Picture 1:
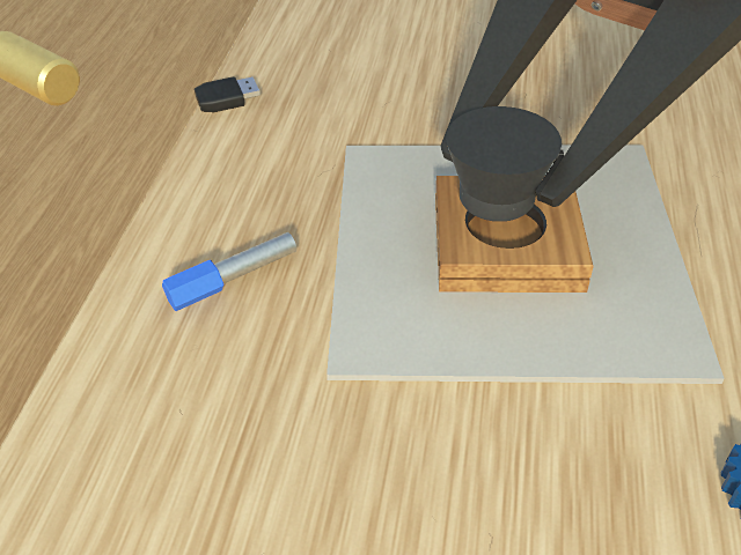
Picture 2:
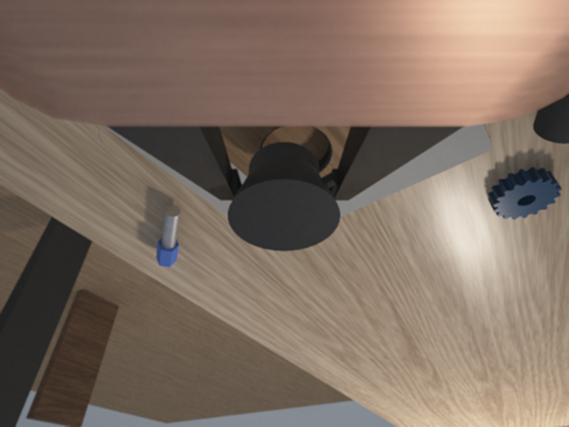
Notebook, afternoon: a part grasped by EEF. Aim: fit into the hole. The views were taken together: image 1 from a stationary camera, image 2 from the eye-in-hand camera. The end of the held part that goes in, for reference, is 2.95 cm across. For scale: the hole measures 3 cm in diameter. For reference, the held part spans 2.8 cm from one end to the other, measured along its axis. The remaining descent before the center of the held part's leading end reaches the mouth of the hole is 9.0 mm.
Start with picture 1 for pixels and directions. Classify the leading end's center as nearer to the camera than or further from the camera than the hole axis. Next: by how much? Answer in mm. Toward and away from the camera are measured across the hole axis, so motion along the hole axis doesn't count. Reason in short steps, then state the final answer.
Picture 1: leading end at (496, 197), hole at (505, 220)
Picture 2: leading end at (283, 168), hole at (295, 154)
Let g be the gap along the axis, d the offset away from picture 1's camera, and s the offset to the right in picture 1
s ≈ -4.6 mm
In picture 1 it looks 8.5 mm out along the axis: 0.75 g + 0.66 d + 0.01 s = 8.5
In picture 2 it looks 5.6 mm out along the axis: 0.65 g - 0.69 d - 0.32 s = 5.6
Solving: g = 9.1 mm, d = 2.6 mm
So: Further, 2.6 mm
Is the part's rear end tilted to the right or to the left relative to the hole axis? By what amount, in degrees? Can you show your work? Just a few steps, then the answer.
Leading end at (496, 197)
20 mm back along its center line: (501, 156)
If it were straight, that would be at (501, 156)
The difference has a component of 0.0 px to the right
At about 2.71 px/mm, that's 0.0 / 2.71 = 0.0 mm
Its rear end leans asin(0.0 / 20) = 0° that way
So: 0°
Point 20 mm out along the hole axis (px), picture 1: (510, 180)
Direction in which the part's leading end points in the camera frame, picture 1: [0.02, 0.70, 0.71]
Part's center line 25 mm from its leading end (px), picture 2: (283, 213)
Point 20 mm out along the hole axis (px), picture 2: (296, 186)
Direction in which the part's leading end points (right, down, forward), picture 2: [0.00, -0.77, 0.64]
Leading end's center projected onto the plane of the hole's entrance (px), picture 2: (283, 153)
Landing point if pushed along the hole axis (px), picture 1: (494, 215)
